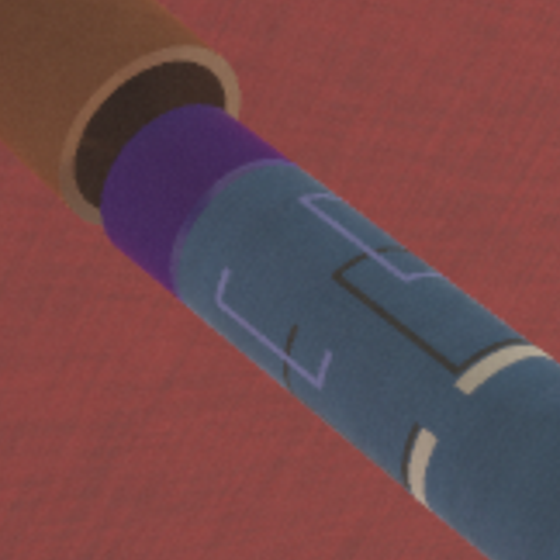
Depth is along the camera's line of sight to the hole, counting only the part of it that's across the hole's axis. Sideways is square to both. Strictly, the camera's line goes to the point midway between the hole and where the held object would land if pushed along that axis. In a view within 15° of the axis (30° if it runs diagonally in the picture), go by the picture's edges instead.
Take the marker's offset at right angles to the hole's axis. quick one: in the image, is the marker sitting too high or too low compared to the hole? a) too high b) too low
b
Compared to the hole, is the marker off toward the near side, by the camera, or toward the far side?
Toward the far side, 2.2 mm.
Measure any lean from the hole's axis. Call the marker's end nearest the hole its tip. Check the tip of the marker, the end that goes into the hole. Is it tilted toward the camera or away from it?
Away from it
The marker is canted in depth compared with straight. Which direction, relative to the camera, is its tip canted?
Away from the camera
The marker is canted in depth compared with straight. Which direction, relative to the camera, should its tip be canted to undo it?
Toward the camera
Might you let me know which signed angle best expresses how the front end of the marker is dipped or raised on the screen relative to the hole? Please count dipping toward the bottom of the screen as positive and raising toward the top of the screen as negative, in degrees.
+3.3°
